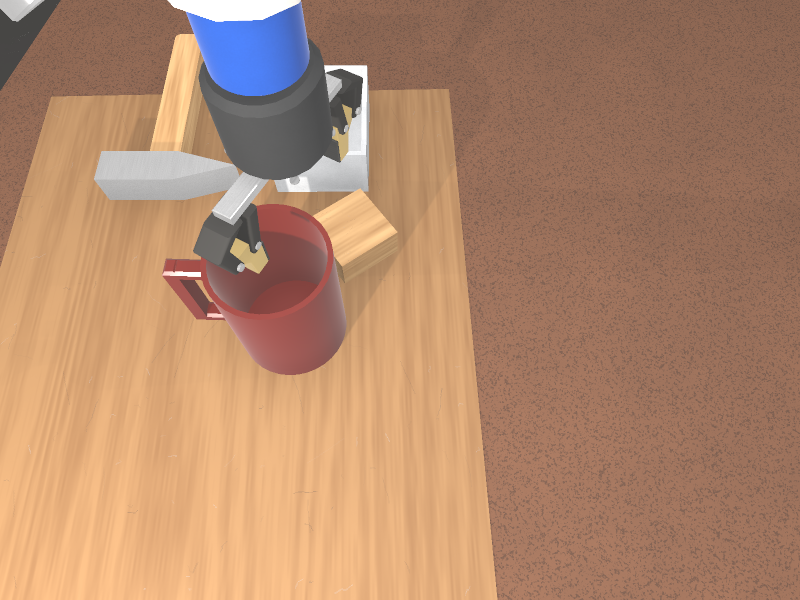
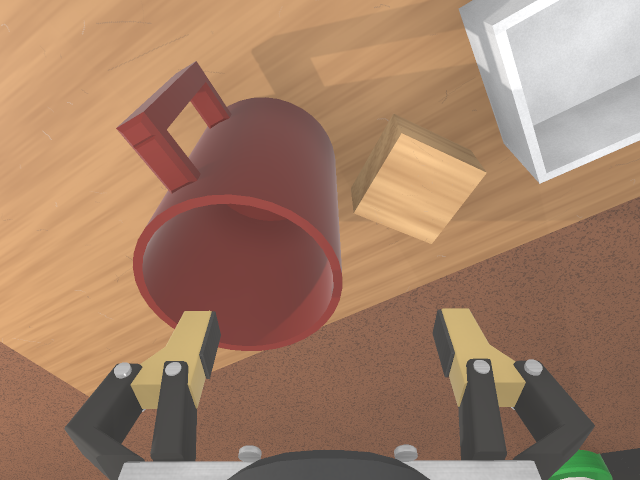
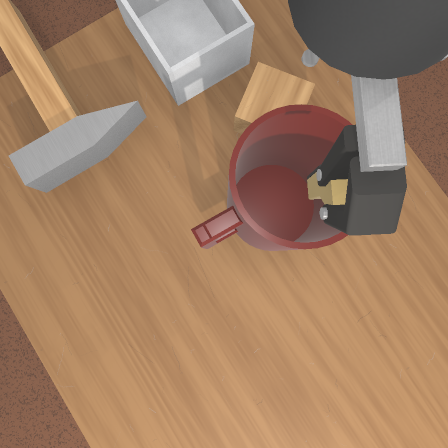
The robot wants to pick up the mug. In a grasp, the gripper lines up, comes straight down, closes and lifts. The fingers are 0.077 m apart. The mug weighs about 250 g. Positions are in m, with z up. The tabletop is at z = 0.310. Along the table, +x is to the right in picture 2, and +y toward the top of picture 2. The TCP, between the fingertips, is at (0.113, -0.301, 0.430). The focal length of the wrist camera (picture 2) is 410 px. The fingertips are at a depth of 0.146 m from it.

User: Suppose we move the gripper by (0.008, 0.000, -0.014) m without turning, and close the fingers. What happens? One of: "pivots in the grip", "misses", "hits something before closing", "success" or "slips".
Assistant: misses

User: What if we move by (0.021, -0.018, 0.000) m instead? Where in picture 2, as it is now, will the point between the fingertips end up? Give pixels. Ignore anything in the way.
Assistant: (381, 354)

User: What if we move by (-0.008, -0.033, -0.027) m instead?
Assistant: (307, 327)

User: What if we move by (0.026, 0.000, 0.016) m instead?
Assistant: (408, 360)

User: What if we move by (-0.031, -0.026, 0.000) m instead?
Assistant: (247, 367)

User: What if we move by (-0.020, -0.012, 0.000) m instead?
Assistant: (272, 343)

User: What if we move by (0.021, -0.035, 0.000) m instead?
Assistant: (377, 380)

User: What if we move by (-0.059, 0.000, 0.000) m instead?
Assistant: (161, 321)

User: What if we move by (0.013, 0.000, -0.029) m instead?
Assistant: (356, 268)
